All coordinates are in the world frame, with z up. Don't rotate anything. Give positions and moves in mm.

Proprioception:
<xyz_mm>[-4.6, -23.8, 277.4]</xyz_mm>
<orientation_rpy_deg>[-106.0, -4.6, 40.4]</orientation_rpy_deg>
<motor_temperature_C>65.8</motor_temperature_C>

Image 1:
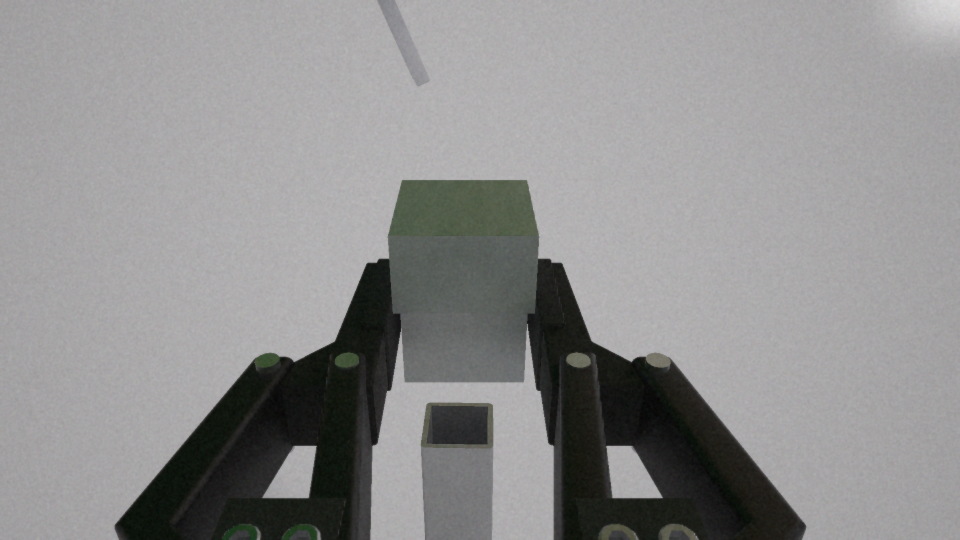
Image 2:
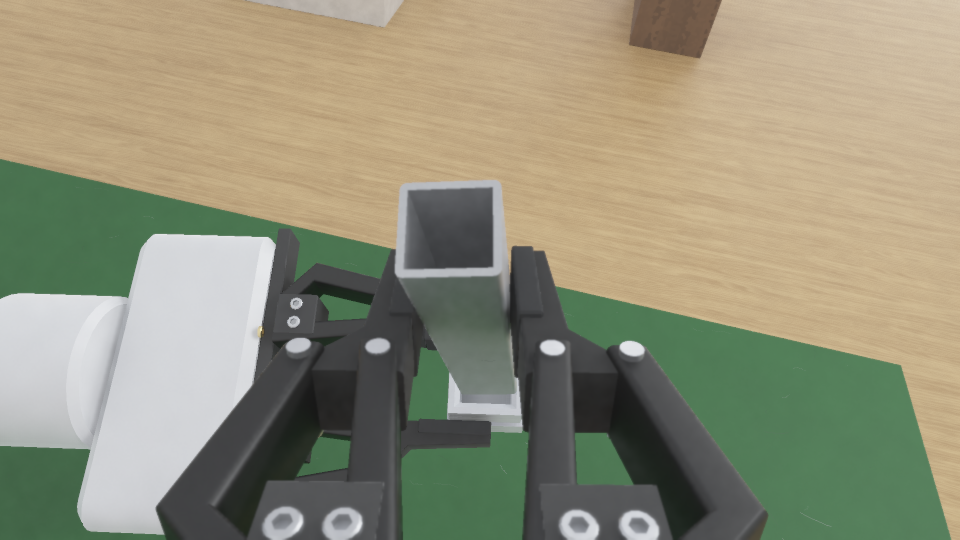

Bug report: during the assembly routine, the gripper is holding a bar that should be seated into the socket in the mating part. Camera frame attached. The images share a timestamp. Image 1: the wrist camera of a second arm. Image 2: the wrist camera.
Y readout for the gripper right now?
-23.8 mm

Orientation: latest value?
[-106.0, -4.6, 40.4]

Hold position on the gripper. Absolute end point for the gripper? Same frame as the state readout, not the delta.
[-4.6, -23.8, 277.4]
